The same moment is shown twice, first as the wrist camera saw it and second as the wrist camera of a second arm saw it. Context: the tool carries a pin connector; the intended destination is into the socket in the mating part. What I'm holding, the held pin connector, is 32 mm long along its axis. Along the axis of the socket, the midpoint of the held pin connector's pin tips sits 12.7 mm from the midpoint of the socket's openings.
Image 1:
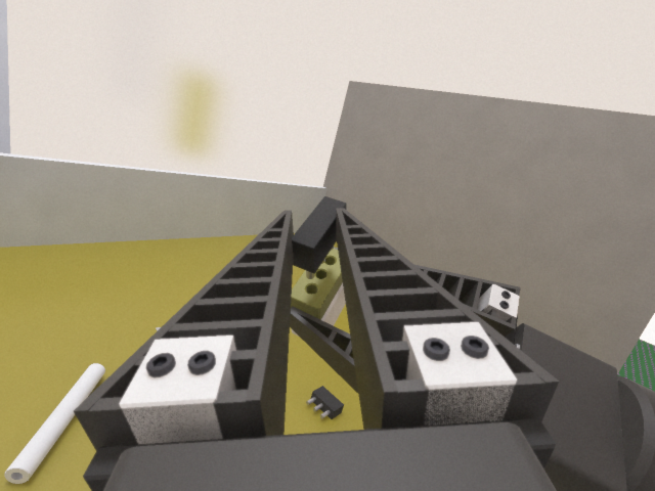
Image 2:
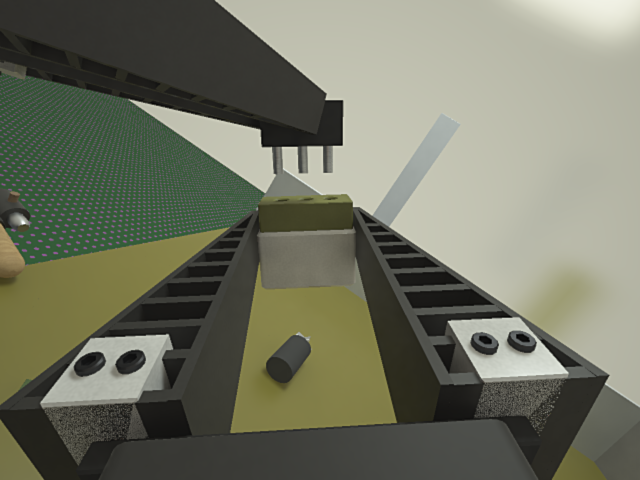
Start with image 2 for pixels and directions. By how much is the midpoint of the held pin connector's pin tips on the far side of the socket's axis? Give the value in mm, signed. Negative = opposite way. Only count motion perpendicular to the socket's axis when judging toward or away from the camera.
0.0
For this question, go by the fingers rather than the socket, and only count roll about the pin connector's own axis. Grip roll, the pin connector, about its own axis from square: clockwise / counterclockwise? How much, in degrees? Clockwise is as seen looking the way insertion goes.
29.8° clockwise
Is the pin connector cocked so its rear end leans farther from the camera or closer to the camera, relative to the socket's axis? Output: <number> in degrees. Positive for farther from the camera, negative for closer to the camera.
0.0
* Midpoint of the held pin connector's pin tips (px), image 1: (320, 261)
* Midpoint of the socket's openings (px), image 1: (321, 273)
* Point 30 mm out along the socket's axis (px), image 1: (320, 239)
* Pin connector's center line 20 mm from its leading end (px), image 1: (320, 236)
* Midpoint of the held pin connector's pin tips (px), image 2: (303, 173)
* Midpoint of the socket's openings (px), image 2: (305, 199)
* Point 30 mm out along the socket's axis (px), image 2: (303, 135)
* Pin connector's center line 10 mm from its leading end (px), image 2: (302, 151)
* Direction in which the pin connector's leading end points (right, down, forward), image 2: [0.02, 0.95, 0.31]
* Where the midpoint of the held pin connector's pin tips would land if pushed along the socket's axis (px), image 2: (304, 199)
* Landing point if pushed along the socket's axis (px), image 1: (320, 274)
